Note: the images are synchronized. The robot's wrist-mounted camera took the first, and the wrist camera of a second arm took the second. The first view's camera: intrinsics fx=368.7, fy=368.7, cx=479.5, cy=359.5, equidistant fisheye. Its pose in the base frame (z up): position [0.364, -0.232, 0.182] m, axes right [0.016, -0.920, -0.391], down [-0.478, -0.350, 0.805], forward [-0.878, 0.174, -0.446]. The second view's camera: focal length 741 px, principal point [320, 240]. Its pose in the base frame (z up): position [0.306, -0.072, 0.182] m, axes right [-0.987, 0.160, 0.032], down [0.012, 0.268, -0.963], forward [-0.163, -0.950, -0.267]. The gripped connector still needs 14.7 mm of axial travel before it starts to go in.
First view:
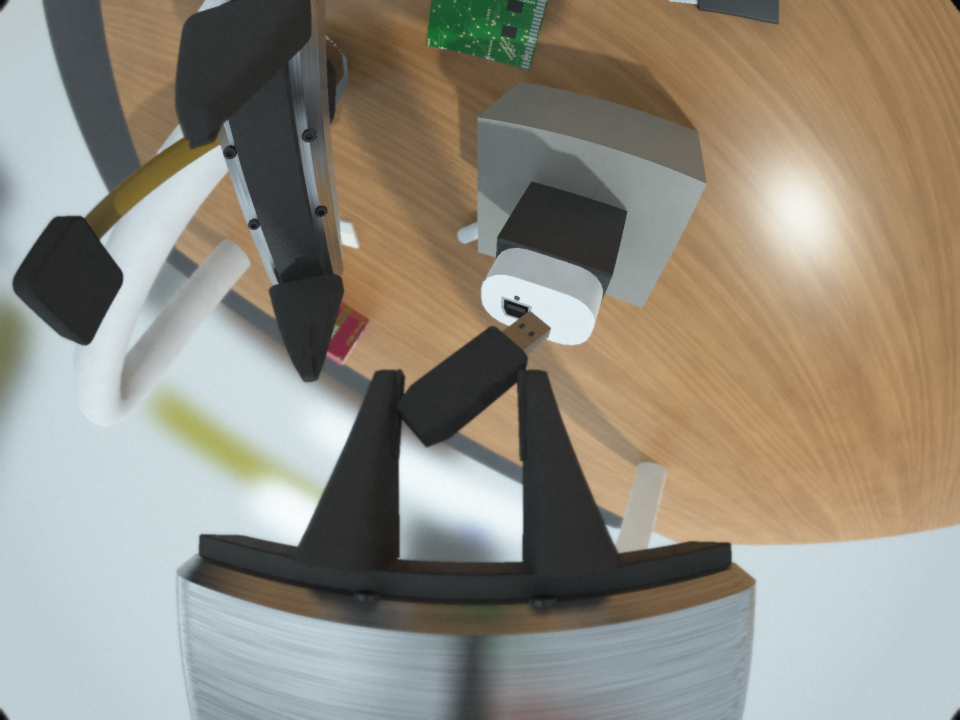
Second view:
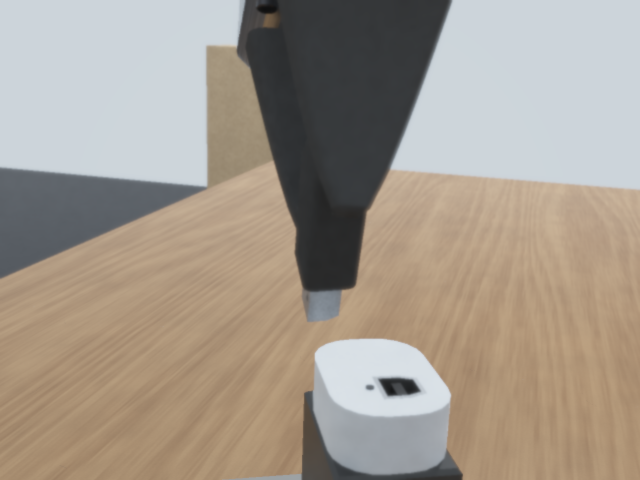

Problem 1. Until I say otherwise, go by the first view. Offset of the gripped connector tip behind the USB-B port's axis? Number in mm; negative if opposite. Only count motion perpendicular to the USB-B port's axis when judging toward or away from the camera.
-17.7
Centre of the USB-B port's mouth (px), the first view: [515, 310]
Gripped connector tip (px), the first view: [539, 326]
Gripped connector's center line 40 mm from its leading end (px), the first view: [425, 415]
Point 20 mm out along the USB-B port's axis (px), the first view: [493, 357]
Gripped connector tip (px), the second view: [320, 308]
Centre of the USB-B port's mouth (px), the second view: [399, 386]
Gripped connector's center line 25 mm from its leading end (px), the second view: [329, 222]
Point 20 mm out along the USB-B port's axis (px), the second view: [405, 301]
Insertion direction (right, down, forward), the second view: [-0.03, 0.96, 0.27]
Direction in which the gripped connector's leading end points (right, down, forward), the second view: [-0.07, 0.76, 0.65]
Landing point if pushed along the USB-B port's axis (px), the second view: [318, 368]
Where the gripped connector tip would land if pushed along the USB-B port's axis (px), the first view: [553, 289]
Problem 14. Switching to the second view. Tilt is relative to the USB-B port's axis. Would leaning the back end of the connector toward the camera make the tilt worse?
Yes
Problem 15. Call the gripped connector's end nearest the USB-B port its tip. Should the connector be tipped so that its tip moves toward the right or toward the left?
Its tip should move toward the right.
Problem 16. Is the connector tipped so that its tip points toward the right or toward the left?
Its tip points toward the left.
